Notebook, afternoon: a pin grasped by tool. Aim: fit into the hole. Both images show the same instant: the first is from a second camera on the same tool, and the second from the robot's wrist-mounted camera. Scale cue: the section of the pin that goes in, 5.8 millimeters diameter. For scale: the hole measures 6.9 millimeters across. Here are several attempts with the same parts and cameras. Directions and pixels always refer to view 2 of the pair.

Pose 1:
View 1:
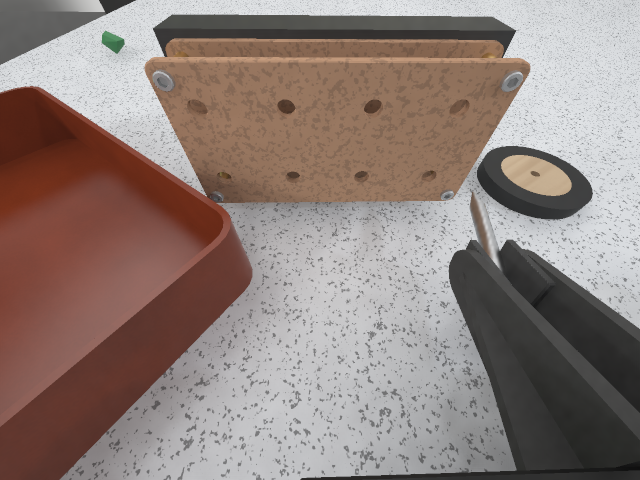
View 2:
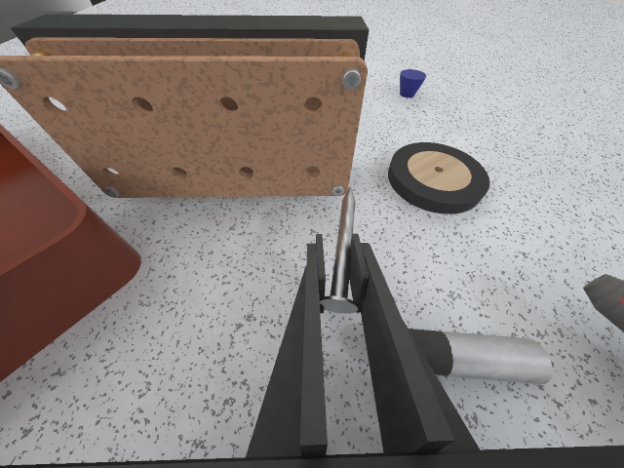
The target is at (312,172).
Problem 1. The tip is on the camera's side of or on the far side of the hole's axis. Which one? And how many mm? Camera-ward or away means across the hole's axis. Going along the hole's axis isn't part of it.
Far side, 3 mm
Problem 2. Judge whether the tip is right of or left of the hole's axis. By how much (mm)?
Right, 17 mm
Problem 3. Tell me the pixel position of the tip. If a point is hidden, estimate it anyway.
(350,187)
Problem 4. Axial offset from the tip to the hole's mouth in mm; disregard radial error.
11 mm

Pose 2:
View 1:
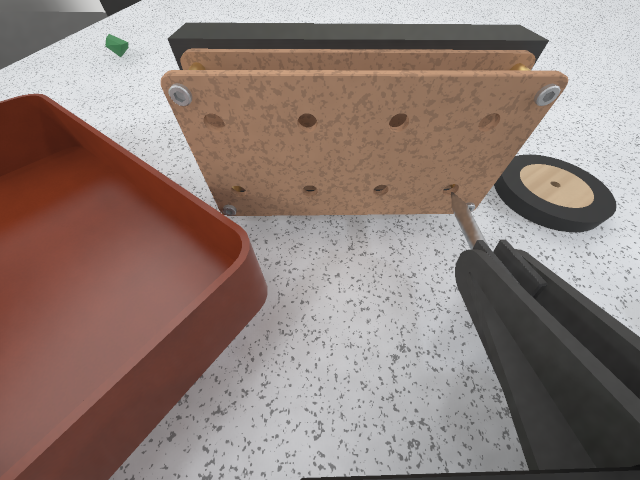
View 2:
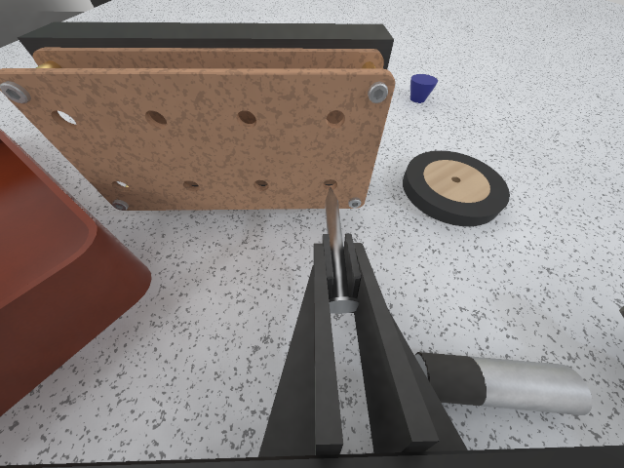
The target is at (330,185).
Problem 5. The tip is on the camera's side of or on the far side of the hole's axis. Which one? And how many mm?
0 mm
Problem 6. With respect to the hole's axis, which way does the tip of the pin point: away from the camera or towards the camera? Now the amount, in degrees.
0.0 degrees
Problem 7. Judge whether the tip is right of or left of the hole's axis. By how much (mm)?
0 mm
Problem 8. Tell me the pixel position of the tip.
(330,187)
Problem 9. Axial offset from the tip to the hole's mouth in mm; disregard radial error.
2 mm

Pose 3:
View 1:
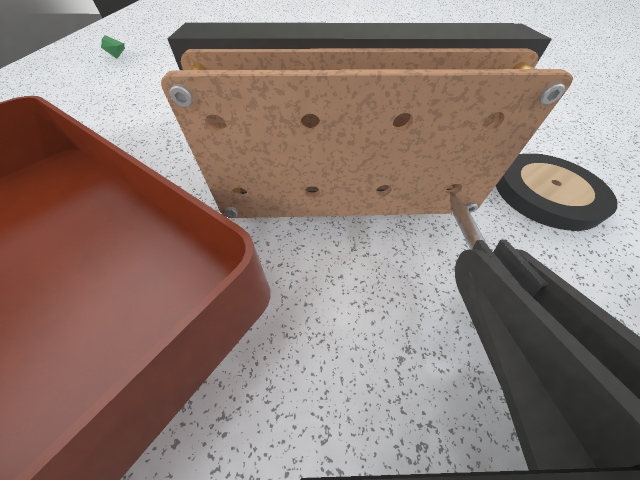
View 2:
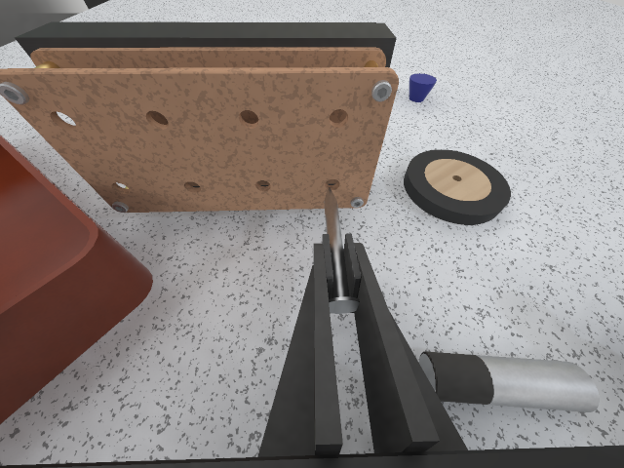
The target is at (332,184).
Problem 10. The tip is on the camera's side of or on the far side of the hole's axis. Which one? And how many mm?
0 mm
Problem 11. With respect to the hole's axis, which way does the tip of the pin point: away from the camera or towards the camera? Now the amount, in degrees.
0.0 degrees
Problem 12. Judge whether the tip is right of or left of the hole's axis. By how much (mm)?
Left, 2 mm
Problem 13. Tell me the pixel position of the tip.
(329,187)
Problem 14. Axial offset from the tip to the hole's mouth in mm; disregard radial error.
1 mm
